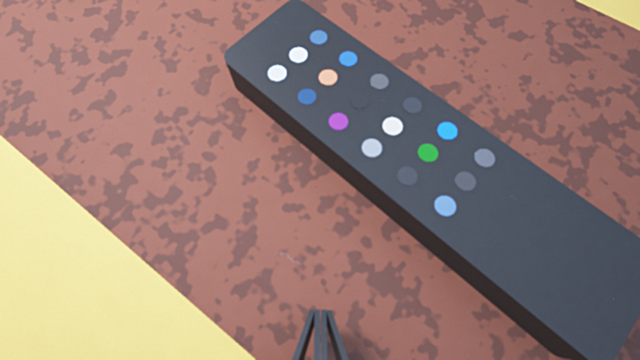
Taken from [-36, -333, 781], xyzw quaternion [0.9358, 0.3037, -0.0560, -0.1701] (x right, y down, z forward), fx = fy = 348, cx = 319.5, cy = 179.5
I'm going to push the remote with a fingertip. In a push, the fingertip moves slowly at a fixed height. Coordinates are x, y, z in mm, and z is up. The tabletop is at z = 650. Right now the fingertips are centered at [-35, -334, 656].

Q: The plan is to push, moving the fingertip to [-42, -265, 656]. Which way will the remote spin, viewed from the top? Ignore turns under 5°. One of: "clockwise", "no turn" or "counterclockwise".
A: no turn
